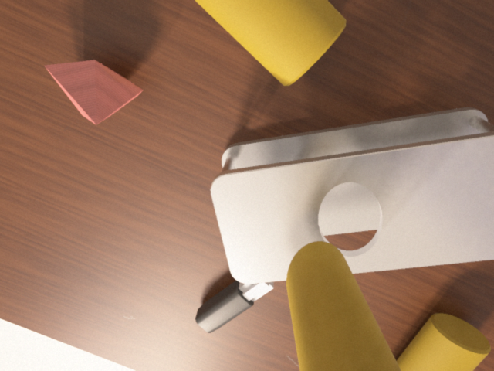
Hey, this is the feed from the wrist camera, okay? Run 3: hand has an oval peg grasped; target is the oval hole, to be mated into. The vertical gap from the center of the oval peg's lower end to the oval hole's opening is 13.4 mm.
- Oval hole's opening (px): (350, 221)
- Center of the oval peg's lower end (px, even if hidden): (317, 279)
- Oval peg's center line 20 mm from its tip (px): (326, 307)
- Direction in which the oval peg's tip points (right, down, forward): [0.01, -0.27, 0.96]
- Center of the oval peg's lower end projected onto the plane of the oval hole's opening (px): (315, 259)
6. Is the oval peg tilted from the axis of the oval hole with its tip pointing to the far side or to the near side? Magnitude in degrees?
8° to the far side
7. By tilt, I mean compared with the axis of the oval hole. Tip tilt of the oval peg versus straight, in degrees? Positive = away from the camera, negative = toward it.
+8°
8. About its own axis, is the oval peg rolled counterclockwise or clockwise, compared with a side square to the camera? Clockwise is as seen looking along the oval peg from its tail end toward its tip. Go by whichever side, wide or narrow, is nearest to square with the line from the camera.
Clockwise
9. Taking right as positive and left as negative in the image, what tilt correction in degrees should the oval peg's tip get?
6°
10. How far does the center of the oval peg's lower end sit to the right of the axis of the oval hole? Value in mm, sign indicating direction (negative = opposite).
-17.1
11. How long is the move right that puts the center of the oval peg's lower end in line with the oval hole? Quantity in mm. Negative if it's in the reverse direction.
17.1
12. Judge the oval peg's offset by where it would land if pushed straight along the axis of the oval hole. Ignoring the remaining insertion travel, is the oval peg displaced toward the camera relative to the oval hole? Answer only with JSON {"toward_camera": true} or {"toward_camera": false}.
{"toward_camera": false}
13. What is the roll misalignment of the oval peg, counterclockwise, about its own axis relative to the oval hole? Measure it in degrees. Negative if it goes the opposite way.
-10
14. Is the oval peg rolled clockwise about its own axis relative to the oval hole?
Yes
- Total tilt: 10°
